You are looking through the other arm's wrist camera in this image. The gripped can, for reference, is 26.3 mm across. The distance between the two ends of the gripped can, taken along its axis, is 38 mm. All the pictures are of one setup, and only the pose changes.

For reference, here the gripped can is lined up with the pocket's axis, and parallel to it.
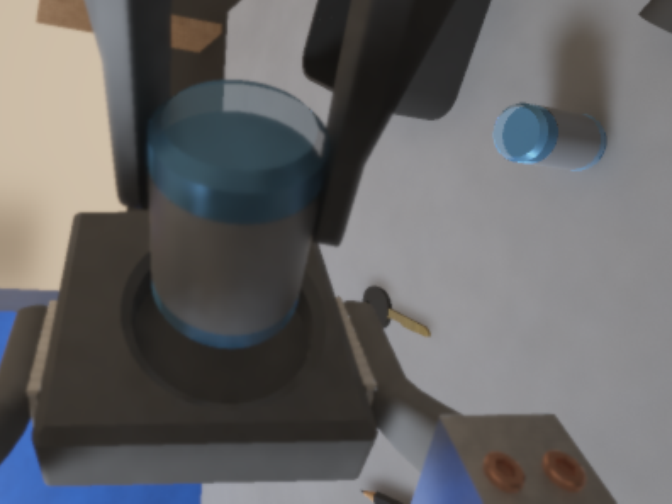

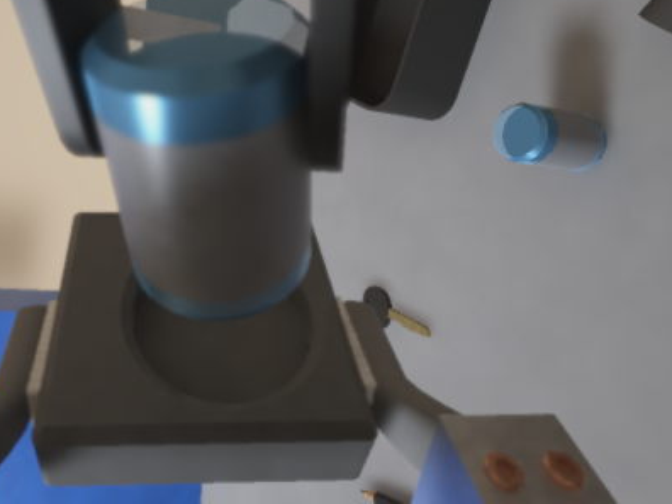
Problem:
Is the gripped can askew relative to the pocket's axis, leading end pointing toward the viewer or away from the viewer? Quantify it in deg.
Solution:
Toward, 0.4 degrees
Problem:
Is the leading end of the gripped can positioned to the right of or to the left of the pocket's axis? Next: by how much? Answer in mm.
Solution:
Left, 1.0 mm

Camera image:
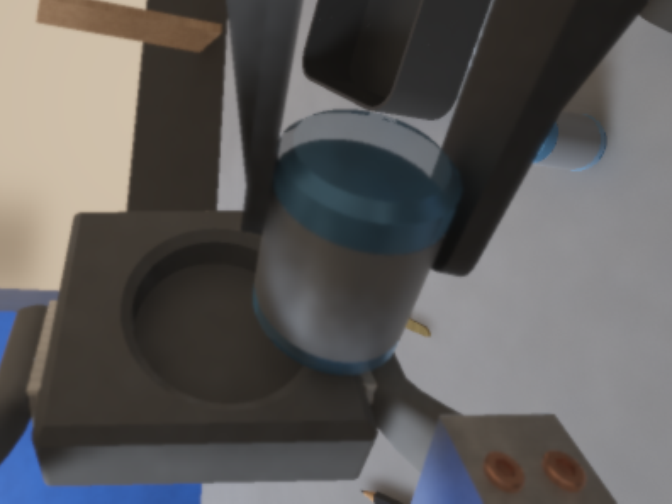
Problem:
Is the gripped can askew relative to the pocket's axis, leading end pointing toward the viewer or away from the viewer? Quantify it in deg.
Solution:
Toward, 1.8 degrees
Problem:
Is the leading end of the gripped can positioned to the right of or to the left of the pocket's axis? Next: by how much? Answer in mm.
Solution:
Right, 18.2 mm

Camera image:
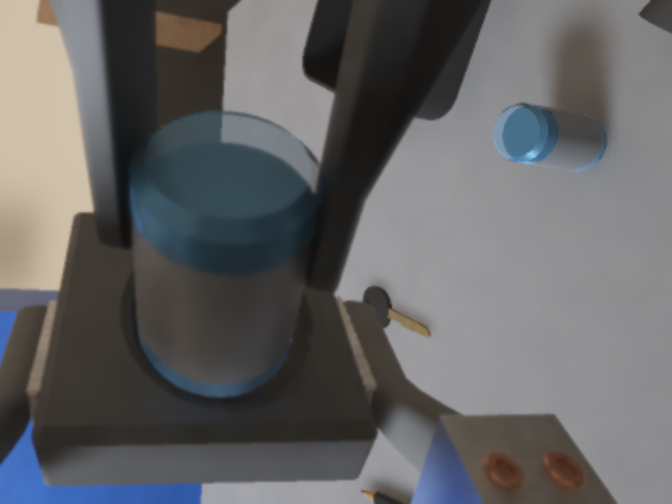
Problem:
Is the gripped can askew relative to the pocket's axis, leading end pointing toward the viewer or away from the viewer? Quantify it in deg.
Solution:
0.0 degrees
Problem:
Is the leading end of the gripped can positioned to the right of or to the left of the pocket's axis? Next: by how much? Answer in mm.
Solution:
Left, 1.2 mm

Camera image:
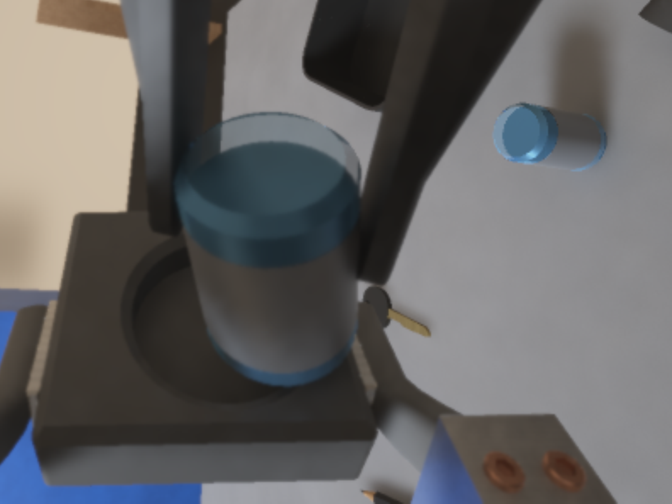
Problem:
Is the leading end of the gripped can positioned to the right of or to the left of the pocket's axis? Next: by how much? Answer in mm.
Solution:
Right, 10.6 mm

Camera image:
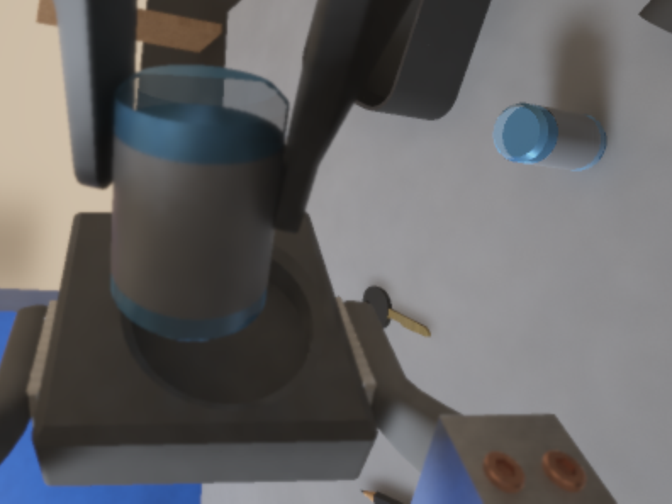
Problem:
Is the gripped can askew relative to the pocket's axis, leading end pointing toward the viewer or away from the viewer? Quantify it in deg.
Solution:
Toward, 16.1 degrees
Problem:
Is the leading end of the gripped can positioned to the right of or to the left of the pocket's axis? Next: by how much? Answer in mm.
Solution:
Left, 6.3 mm

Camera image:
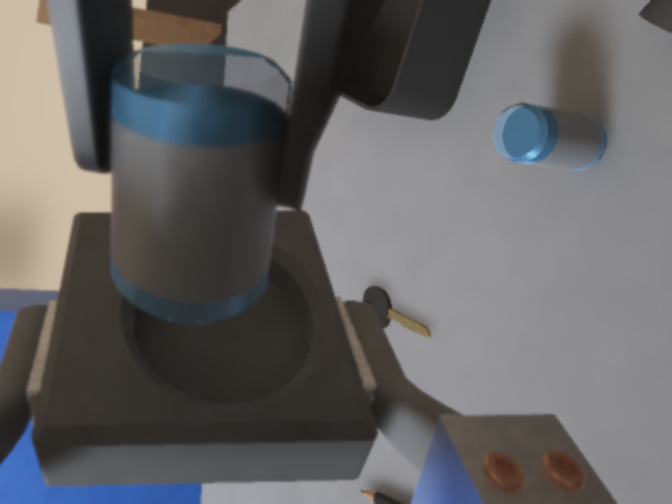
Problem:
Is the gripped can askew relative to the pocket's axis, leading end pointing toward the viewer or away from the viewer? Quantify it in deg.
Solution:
Toward, 13.6 degrees
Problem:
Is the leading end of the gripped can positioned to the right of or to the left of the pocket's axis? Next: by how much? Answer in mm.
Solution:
Left, 6.3 mm

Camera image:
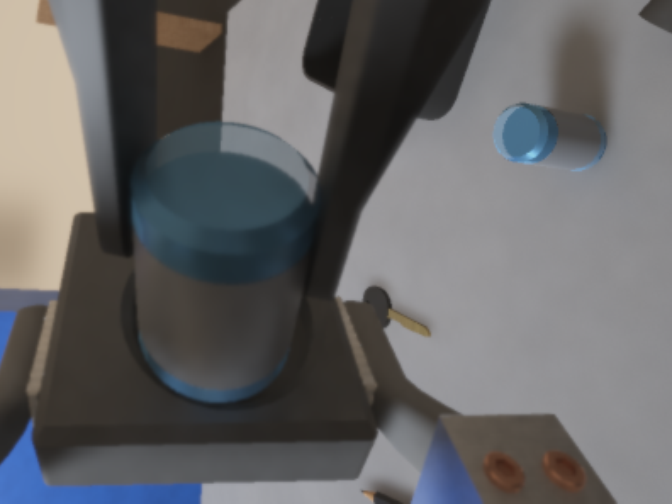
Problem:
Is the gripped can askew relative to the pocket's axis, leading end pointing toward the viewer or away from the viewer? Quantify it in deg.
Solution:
0.0 degrees
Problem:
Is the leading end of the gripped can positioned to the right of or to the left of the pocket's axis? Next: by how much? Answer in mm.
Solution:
Left, 1.2 mm
